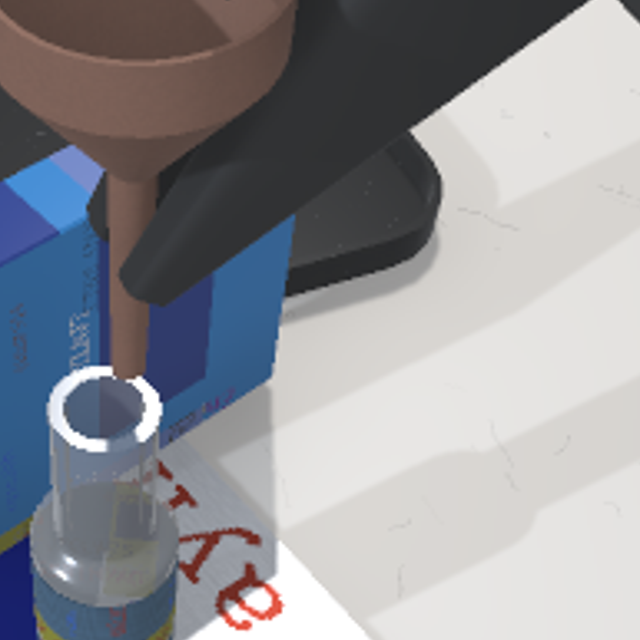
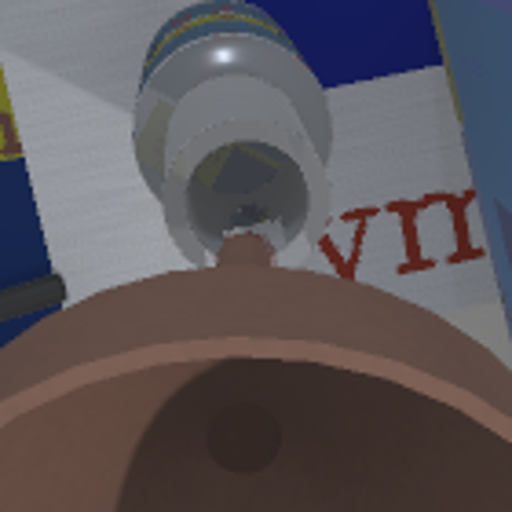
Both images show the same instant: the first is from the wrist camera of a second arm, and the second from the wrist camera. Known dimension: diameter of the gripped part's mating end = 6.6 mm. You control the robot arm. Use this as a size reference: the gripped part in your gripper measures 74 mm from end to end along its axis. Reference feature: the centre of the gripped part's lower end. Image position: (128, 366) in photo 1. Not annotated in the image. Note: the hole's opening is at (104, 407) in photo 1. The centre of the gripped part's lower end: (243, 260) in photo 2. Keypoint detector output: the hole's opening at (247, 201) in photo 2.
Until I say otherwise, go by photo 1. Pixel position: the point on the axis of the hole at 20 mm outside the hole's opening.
(104, 322)
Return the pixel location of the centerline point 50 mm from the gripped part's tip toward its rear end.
(134, 122)
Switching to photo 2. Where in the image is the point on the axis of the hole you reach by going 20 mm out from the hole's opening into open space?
(258, 256)
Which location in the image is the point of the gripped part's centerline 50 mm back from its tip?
(243, 488)
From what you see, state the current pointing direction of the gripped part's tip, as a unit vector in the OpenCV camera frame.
[0.00, -0.21, 0.98]
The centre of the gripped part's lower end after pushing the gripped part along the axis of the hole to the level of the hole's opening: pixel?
(239, 235)
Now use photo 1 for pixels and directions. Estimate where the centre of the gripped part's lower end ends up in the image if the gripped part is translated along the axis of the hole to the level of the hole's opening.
(127, 404)
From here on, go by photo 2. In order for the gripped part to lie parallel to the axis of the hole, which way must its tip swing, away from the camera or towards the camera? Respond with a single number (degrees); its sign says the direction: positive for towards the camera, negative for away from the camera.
2
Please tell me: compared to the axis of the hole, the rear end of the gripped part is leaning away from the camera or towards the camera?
Towards
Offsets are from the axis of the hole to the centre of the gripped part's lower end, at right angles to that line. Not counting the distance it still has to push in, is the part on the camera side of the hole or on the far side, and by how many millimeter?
On the far side, 3 mm.
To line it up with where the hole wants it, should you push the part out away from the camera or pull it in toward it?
Pull in
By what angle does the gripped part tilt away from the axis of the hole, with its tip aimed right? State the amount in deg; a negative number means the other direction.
3
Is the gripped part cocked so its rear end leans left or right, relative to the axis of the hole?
Left
